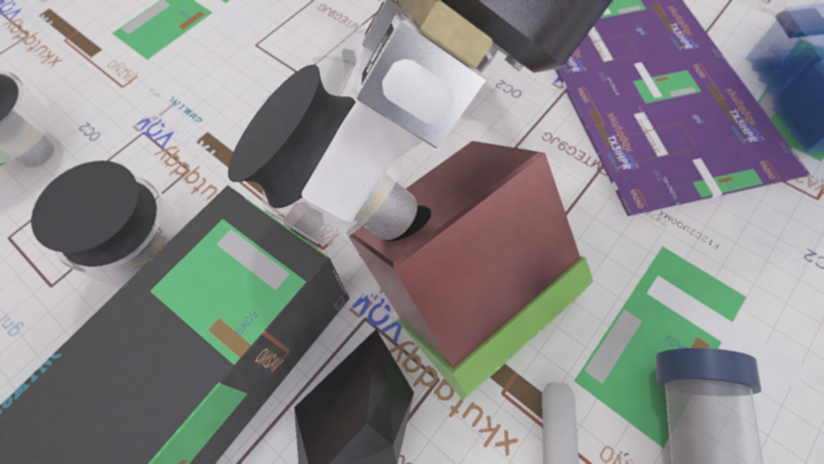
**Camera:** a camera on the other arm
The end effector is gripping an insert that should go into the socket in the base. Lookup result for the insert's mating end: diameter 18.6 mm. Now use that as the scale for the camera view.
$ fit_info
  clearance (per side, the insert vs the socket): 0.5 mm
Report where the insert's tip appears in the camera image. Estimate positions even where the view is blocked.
[397, 217]
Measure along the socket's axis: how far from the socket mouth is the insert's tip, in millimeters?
4 mm
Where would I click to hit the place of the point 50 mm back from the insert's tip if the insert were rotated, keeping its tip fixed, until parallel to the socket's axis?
[324, 85]
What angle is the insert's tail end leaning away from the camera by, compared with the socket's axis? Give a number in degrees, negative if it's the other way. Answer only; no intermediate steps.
-10
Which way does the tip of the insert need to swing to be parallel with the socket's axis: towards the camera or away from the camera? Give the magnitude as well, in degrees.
Towards, 10°
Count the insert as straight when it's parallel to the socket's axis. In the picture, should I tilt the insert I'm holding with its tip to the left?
Yes
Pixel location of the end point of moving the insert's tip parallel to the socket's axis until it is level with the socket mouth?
[402, 225]
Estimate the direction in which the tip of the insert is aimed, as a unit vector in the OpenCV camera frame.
[0.65, 0.49, 0.58]
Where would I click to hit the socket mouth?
[405, 222]
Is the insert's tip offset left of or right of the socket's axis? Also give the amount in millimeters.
Left, 2 mm
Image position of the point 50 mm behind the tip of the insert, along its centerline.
[281, 129]
